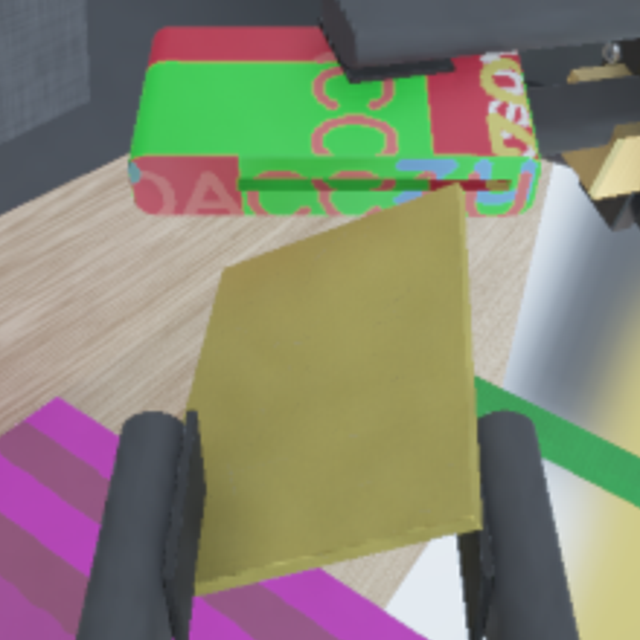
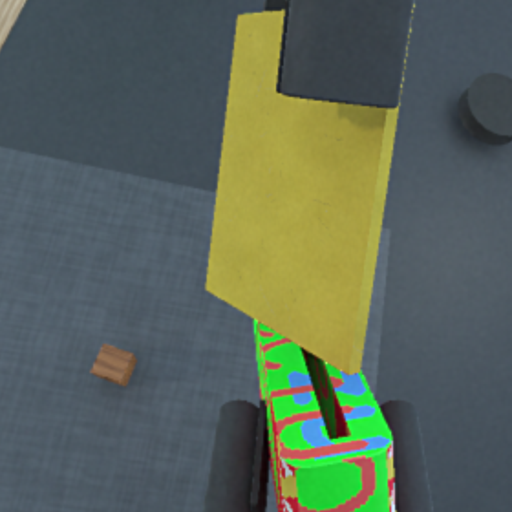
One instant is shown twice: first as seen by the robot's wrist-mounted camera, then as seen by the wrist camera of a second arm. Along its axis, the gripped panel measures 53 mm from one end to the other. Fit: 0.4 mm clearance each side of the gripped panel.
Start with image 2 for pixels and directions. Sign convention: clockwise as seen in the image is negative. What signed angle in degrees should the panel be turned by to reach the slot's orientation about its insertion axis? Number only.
-29.7

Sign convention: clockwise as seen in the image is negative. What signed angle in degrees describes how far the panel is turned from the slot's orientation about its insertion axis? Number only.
29.7

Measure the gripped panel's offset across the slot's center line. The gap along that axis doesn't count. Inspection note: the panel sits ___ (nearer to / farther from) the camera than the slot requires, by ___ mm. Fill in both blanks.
Farther from, 4.7 mm

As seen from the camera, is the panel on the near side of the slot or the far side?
far

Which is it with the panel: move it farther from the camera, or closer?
Move it closer to the camera, 4.7 mm.

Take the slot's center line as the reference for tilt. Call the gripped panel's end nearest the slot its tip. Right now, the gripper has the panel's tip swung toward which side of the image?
Left

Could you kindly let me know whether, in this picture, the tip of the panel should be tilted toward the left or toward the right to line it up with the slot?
The tip should be tilted toward the right.

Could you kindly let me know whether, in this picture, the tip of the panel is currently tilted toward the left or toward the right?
The tip is tilted toward the left.

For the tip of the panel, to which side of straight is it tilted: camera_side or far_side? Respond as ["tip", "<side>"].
["tip", "camera_side"]

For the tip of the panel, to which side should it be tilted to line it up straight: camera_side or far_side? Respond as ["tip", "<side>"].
["tip", "far_side"]

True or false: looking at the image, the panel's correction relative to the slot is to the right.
True

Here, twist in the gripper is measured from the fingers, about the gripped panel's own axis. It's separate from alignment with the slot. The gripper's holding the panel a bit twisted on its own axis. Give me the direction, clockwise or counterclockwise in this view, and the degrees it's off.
Counterclockwise, 29.1°

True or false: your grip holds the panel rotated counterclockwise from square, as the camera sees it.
True

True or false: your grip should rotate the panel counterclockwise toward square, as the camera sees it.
False
